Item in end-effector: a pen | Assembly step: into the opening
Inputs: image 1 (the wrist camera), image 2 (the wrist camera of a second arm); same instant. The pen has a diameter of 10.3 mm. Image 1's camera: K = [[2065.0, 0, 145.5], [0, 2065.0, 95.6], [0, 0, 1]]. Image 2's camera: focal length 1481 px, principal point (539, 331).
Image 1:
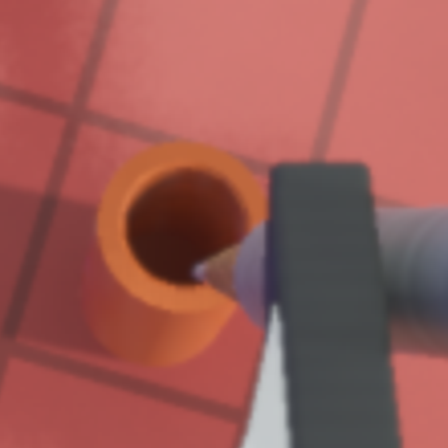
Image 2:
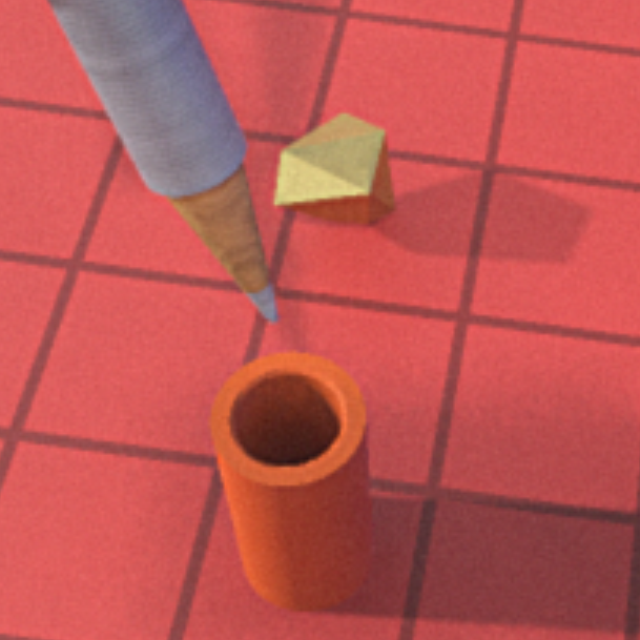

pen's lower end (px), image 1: (199, 272)
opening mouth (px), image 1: (184, 225)
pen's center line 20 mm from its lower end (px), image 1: (282, 275)
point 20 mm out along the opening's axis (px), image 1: (207, 175)
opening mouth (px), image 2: (288, 417)
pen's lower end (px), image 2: (274, 319)
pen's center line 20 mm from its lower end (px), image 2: (205, 179)
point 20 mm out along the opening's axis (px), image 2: (272, 314)
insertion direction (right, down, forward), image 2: [-0.07, 0.55, 0.84]
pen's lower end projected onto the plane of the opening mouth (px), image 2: (281, 367)
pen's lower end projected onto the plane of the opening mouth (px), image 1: (188, 291)

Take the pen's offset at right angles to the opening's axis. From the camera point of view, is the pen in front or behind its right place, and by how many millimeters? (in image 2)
Behind, 6.4 mm

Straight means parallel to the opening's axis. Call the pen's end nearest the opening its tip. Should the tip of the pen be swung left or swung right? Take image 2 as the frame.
It should be swung left.

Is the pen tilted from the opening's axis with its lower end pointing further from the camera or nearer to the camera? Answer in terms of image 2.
nearer

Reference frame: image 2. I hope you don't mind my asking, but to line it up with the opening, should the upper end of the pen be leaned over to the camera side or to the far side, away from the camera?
Camera side

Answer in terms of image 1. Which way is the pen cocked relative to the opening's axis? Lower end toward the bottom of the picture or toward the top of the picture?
up
